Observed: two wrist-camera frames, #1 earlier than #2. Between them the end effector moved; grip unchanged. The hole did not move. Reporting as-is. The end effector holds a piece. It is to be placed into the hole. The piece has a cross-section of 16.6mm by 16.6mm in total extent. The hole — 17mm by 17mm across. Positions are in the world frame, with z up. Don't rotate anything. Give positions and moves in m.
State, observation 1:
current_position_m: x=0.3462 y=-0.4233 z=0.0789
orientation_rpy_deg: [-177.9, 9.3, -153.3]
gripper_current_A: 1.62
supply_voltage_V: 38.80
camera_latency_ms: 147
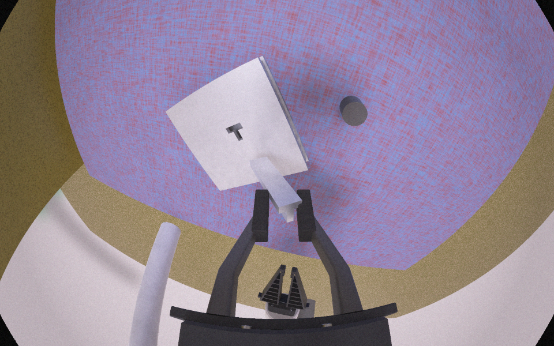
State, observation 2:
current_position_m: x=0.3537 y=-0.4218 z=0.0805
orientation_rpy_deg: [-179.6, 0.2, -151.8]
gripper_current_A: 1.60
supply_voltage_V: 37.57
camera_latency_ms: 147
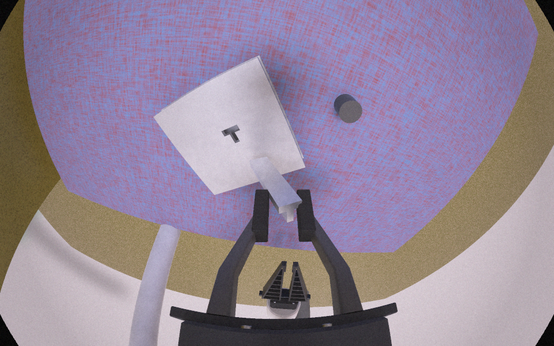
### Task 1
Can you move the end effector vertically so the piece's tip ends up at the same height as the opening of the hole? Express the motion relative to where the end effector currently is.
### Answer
x=0.0000 y=0.0000 z=-0.0131
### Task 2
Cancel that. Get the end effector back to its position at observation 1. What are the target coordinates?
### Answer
x=0.3462 y=-0.4233 z=0.0789
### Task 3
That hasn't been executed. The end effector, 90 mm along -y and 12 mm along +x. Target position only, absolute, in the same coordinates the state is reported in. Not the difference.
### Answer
x=0.3657 y=-0.5118 z=0.0805
